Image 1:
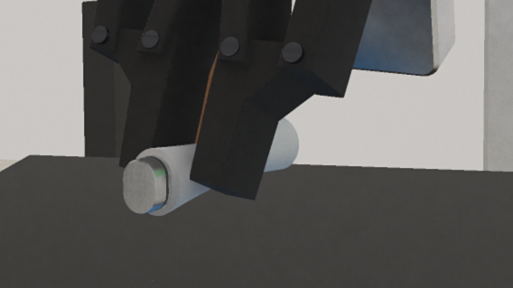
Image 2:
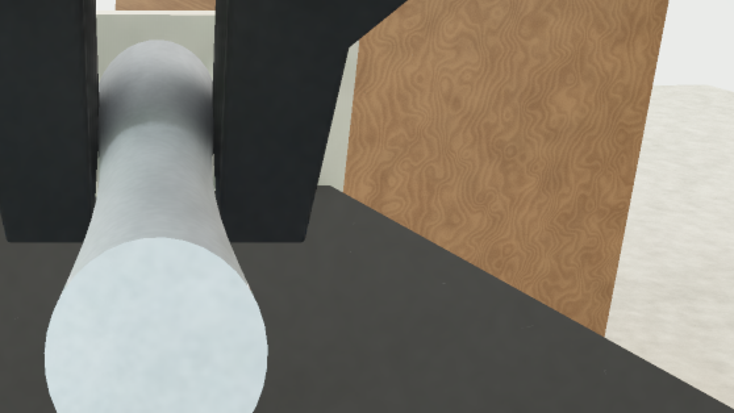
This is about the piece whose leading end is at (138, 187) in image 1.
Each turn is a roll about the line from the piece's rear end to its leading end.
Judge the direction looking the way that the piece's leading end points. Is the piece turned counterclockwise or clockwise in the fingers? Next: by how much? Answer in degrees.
4° clockwise

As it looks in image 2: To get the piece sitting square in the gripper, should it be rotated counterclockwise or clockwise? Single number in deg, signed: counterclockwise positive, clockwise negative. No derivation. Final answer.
4

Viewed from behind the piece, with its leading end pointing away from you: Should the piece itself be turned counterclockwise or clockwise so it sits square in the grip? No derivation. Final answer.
counterclockwise
